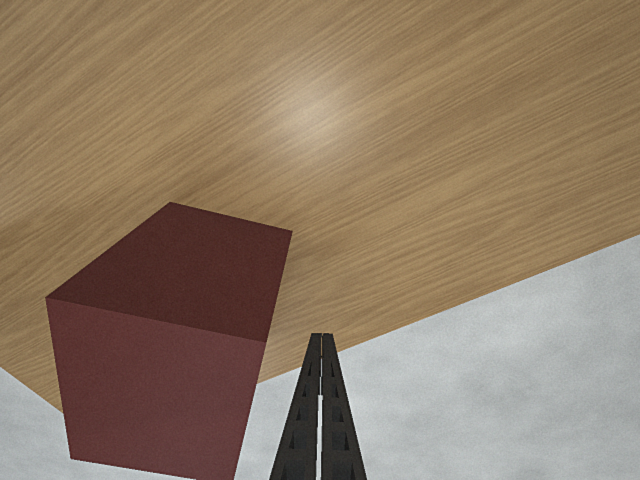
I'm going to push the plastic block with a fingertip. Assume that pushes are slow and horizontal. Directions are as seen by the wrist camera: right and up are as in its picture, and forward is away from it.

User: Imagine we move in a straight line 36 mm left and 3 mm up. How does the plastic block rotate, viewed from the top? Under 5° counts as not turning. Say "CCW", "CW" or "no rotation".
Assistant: CW

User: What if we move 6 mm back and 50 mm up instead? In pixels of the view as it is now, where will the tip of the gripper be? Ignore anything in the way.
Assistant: (321, 231)

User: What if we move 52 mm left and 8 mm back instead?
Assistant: (198, 349)

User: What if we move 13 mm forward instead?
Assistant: (321, 334)

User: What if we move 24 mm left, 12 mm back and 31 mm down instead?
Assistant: (263, 427)

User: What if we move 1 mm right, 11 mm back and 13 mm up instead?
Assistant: (324, 319)

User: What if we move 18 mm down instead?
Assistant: (321, 382)

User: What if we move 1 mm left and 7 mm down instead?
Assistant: (318, 357)
